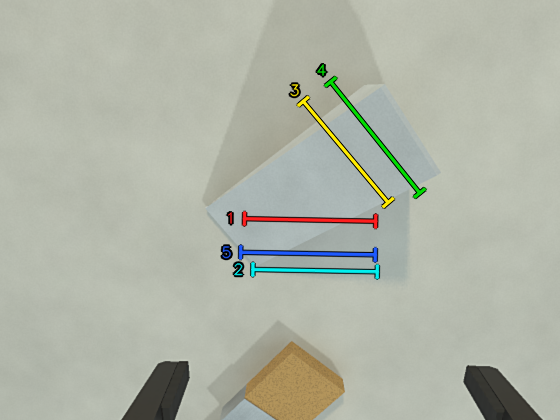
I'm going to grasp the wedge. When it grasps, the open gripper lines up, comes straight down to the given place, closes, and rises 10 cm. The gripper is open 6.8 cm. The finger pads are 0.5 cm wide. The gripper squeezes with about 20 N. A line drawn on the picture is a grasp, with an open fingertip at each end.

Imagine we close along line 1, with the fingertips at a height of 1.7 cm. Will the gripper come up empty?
Yes
